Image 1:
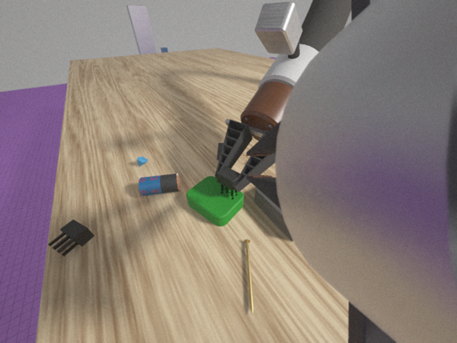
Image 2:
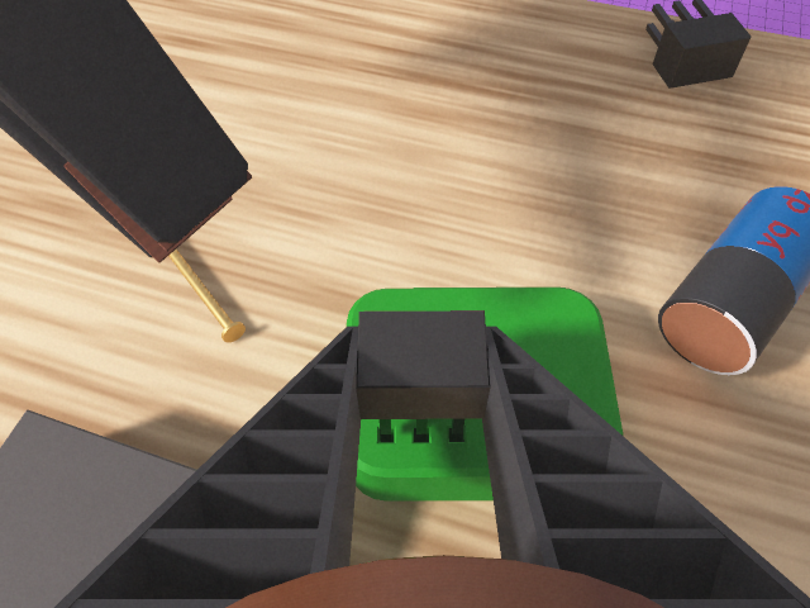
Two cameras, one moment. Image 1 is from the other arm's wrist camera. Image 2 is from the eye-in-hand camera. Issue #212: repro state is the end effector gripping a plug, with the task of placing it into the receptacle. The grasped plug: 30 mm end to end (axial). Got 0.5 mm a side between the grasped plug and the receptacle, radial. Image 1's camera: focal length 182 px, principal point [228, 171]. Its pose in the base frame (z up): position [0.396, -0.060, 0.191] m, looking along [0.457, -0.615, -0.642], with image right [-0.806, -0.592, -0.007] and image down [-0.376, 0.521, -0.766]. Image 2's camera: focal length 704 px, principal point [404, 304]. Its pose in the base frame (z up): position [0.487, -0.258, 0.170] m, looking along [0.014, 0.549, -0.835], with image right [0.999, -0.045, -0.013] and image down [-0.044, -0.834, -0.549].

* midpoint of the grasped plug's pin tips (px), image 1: [229, 191]
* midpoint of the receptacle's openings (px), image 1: [229, 193]
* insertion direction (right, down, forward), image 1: [0.01, 0.77, 0.64]
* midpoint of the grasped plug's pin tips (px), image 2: [421, 412]
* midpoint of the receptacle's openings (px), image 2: [421, 418]
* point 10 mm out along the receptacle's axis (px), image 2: [421, 399]
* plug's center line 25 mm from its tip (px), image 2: [422, 359]
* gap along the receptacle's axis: 4 mm
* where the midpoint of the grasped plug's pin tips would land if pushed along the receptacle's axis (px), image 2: [421, 419]
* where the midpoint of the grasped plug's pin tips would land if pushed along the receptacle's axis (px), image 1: [229, 193]

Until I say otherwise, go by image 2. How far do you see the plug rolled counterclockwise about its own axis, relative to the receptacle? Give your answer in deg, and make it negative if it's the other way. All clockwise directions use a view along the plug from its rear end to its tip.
0

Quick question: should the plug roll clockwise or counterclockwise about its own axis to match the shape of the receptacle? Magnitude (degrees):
0 degrees

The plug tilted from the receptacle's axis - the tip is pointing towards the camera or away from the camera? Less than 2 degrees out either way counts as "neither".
neither
